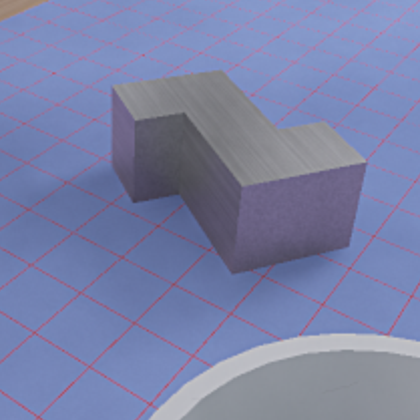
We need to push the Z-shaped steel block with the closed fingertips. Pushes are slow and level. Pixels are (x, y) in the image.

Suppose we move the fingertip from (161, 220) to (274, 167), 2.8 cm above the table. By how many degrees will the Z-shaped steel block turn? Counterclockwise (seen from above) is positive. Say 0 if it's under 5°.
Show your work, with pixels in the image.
In the image, it goes mostly right.
The center of mass is at (226, 163). Projected to the push's height, it's at (228, 138).
The push's line passes below the center of mass.
Pushing right, below the center of mass, turns it counterclockwise.
Answer: 38
